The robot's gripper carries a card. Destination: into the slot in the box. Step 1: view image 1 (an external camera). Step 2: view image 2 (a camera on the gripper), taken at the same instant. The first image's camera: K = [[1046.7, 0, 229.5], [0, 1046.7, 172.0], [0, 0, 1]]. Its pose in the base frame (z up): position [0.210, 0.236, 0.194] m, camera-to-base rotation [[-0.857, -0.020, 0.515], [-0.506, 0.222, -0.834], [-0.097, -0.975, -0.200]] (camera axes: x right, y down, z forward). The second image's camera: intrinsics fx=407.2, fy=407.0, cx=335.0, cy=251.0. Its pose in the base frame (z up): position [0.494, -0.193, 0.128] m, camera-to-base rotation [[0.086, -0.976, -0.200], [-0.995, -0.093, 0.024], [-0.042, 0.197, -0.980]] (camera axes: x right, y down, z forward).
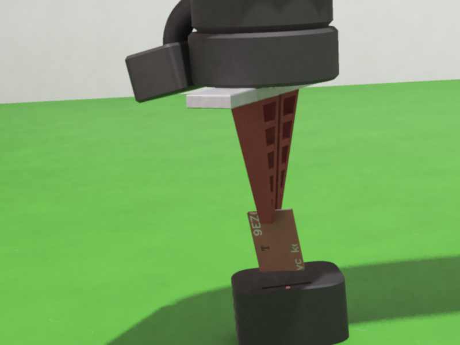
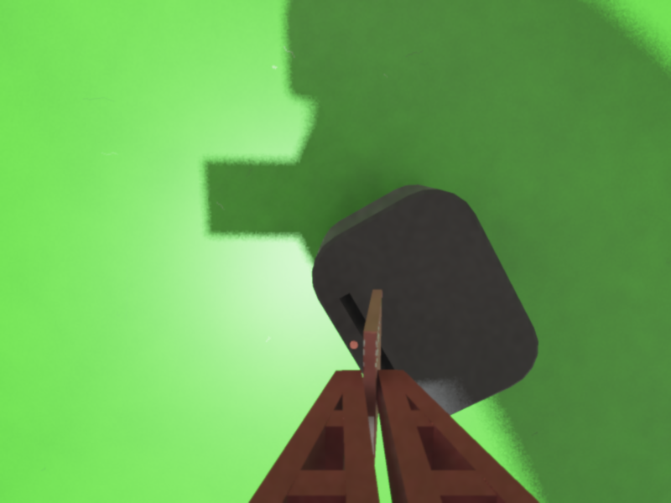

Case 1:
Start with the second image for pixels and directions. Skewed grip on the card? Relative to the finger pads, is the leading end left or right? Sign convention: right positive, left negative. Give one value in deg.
+8
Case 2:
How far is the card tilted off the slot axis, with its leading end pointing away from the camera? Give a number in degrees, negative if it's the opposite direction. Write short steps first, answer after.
Leading end at (376, 339)
30 mm back along its center line: (369, 400)
If it were straight, that would be at (386, 415)
The difference has a component of 16.1 px towards the camera
At about 5.6 px/mm, that's 16.1 / 5.6 = 2.9 mm
Its rear end leans asin(2.9 / 30) = 6° that way, so its leading end points away from the camera
Final answer: +6
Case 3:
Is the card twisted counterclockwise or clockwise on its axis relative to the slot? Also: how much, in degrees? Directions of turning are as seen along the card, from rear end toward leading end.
30° clockwise
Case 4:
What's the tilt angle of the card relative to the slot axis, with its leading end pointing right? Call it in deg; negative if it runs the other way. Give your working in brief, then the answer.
Leading end at (376, 339)
30 mm back along its center line: (369, 400)
If it were straight, that would be at (386, 415)
The difference has a component of 15.2 px left
At about 6.19 px/mm, that's 15.2 / 6.19 = 2.5 mm
Its rear end leans asin(2.5 / 30) = 5° that way, so its leading end points right
Final answer: +5
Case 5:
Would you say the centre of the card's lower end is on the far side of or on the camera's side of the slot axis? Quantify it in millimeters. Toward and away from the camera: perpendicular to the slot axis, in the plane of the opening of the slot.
2.2 mm to the camera's side
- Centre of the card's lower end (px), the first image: (282, 270)
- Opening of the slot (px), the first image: (286, 285)
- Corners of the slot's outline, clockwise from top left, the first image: (261, 287), (311, 281), (312, 283), (262, 289)
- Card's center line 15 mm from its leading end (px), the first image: (276, 242)
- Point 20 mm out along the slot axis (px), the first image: (283, 246)
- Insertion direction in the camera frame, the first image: [0.10, 0.97, 0.20]
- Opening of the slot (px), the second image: (368, 336)
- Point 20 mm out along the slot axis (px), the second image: (372, 376)
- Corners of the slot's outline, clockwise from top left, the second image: (339, 298), (349, 292), (397, 374), (387, 379)
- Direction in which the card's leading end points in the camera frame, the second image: [0.14, -0.11, 0.98]
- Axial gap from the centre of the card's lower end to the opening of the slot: 7.1 mm
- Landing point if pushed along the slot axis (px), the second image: (374, 328)
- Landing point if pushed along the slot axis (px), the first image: (283, 284)
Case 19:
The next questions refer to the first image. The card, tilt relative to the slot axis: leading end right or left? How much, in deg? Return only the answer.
7° right
